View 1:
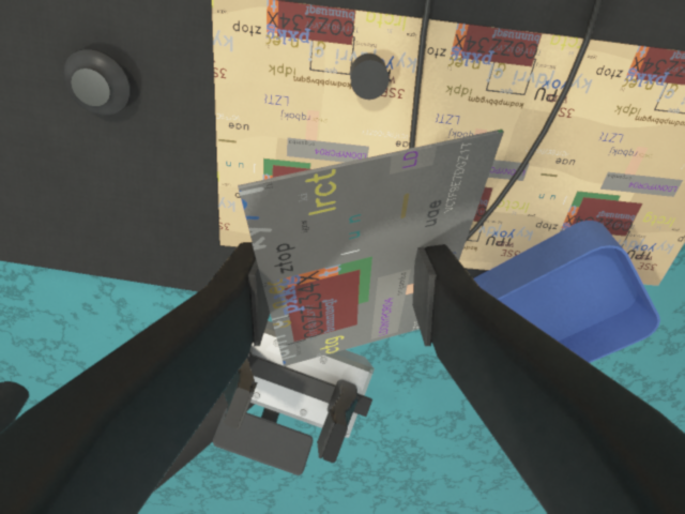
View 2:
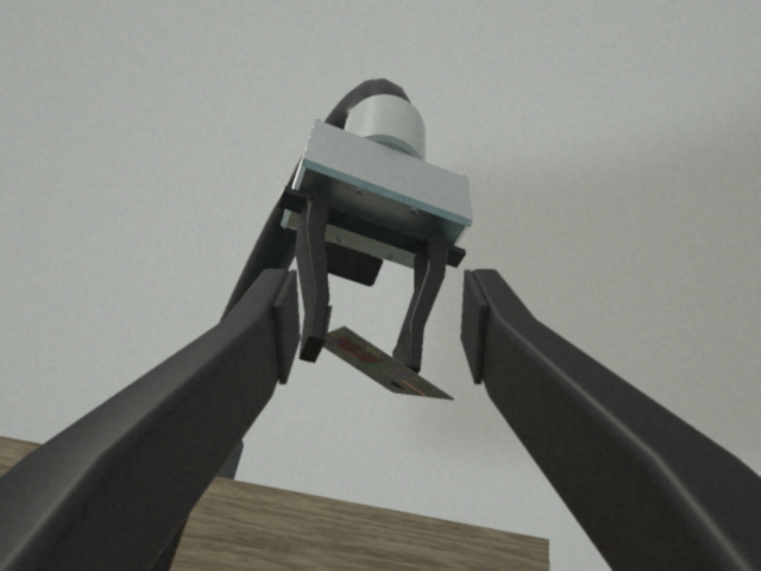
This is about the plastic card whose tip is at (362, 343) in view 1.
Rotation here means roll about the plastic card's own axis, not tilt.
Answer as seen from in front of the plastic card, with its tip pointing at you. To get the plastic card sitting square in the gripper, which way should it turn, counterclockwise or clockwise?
counterclockwise

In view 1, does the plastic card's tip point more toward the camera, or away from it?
away

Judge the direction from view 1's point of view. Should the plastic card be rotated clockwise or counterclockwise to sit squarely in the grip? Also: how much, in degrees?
17 degrees clockwise

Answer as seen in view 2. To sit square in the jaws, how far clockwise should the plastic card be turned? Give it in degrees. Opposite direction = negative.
-17

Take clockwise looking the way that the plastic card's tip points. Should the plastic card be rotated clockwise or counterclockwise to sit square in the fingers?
clockwise
